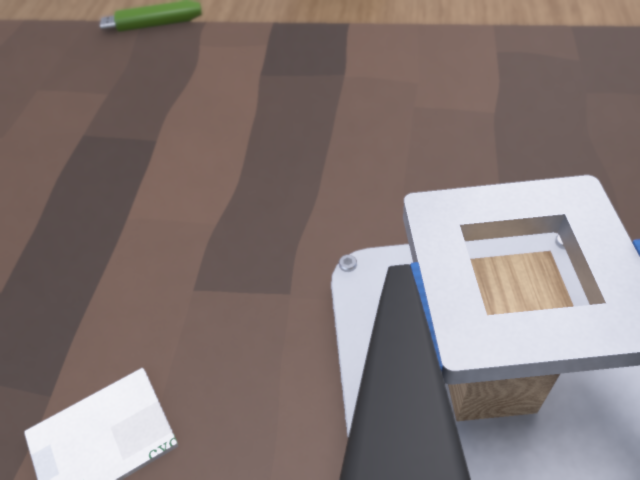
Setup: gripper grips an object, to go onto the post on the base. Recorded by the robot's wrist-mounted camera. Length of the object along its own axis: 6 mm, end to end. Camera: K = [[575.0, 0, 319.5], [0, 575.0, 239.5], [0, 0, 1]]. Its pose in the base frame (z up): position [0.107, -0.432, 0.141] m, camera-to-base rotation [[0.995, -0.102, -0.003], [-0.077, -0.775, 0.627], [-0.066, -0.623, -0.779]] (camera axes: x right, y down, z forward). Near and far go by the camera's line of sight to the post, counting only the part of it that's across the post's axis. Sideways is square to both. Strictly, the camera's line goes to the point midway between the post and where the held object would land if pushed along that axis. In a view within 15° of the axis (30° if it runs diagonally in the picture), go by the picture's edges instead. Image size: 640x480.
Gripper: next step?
It's lined up and straight, so guide it straight on.

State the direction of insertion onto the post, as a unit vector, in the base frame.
[0.00, 0.00, -1.00]

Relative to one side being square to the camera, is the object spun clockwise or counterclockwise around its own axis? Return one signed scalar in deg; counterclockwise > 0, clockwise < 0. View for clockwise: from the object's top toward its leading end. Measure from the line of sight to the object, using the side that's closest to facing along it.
32

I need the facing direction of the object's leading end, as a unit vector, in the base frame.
[0.00, 0.00, -1.00]

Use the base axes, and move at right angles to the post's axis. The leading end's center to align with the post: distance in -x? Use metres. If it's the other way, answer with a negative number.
0.0000
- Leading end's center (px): (522, 279)
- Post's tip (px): (517, 294)
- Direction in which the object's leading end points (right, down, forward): [0.07, 0.62, 0.78]
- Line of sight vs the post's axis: 36°
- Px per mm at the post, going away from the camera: 4.1
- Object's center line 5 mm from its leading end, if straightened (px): (527, 263)
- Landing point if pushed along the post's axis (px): (517, 292)
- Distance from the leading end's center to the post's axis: 0.0004 m
